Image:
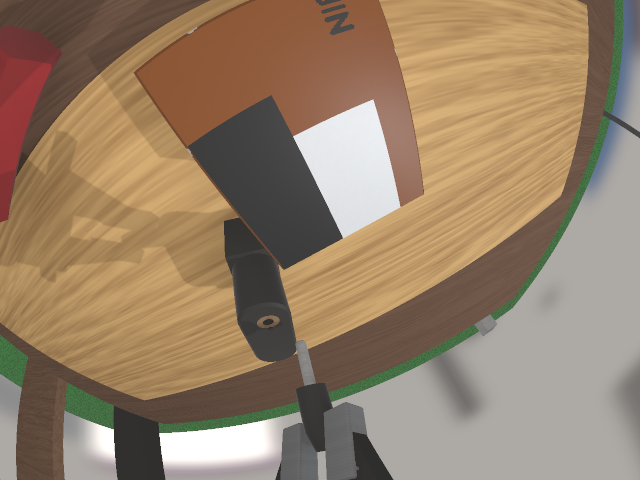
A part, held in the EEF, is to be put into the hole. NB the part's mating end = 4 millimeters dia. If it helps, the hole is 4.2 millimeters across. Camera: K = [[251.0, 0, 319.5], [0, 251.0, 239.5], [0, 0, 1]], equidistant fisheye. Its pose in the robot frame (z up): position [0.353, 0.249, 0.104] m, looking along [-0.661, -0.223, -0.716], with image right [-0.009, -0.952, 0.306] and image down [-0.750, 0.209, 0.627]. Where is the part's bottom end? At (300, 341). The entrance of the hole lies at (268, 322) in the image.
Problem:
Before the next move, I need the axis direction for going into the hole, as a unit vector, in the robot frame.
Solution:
[0.00, 0.00, -1.00]
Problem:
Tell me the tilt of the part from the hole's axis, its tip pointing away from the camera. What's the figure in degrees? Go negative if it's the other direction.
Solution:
-4
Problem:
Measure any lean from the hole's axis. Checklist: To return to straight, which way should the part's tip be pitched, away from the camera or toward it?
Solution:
The tip should be pitched 4° away from the camera.
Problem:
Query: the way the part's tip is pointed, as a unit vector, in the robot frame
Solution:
[0.08, -0.08, -0.99]
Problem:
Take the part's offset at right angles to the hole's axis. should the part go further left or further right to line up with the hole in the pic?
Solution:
further left
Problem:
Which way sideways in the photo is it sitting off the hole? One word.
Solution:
right
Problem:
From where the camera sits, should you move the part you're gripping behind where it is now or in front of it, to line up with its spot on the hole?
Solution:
In front
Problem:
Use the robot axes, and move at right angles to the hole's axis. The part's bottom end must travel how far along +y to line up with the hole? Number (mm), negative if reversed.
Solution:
9.6
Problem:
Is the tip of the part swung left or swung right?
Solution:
It's swung right.
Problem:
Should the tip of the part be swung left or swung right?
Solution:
It should be swung left.
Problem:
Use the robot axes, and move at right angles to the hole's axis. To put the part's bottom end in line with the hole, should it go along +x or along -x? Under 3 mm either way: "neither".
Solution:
+x
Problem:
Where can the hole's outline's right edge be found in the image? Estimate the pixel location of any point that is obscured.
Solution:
(273, 320)
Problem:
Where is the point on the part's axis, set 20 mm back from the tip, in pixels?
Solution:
(312, 392)
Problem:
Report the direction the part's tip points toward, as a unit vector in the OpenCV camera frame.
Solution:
[-0.23, -0.70, 0.68]
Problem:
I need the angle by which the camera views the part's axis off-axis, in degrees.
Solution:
69
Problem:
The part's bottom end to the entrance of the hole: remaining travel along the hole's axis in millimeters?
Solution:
8.7 mm
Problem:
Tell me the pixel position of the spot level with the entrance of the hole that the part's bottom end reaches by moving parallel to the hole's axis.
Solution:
(294, 322)
